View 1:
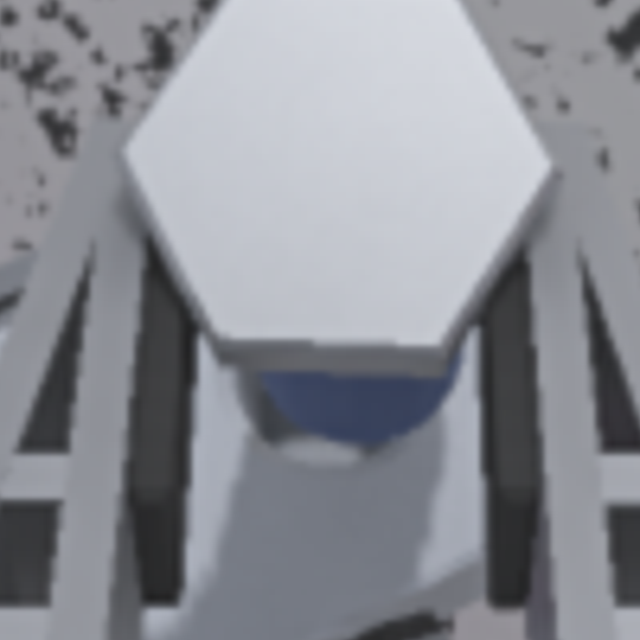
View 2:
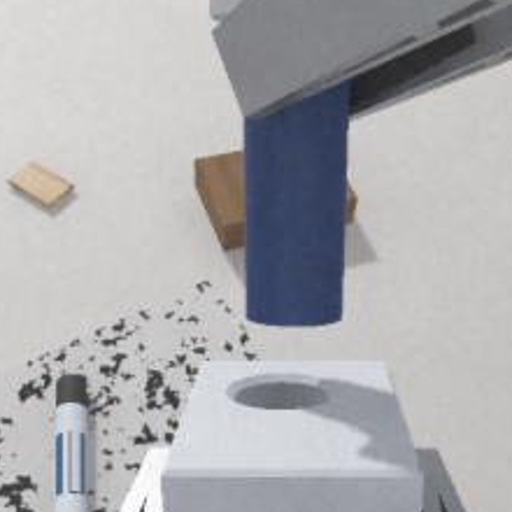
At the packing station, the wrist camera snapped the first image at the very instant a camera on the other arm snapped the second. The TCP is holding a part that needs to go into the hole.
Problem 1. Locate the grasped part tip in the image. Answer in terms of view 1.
[359, 341]
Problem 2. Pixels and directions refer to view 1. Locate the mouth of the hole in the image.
[329, 363]
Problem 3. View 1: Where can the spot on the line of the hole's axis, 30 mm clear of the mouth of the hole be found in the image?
[285, 258]
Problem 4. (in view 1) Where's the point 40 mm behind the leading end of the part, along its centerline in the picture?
[336, 161]
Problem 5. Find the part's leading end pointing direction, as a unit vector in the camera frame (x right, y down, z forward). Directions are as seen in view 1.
[0.02, 0.29, 0.96]
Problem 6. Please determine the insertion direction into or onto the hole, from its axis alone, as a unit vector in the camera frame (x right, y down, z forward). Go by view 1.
[0.06, 0.29, 0.96]
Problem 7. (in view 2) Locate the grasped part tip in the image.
[294, 316]
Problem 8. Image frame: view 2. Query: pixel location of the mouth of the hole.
[281, 390]
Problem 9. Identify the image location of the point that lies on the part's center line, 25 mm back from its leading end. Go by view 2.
[295, 115]
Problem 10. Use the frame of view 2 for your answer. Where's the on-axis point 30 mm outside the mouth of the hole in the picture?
[279, 158]
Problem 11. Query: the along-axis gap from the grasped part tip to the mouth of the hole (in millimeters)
9.7 mm
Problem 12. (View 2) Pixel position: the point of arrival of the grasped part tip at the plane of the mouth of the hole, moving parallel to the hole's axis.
[294, 385]
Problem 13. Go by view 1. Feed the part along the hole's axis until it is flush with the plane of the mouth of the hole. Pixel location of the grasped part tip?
[369, 370]
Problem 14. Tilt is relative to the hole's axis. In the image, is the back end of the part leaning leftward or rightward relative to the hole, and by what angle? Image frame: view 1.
Rightward, 2°
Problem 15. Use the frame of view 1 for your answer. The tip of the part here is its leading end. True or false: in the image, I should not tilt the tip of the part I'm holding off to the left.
True
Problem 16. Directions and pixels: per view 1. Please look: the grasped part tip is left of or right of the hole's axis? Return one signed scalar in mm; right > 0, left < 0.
2.7
